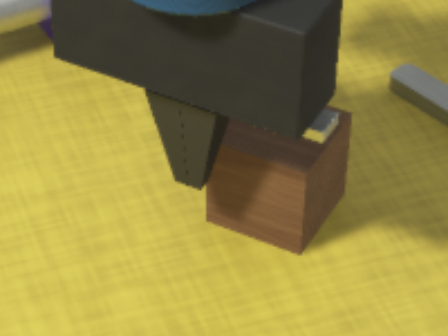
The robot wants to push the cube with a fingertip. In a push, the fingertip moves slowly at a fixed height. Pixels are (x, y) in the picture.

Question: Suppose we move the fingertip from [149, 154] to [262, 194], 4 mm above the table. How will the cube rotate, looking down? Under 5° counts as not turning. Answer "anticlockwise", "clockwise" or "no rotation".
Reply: no rotation
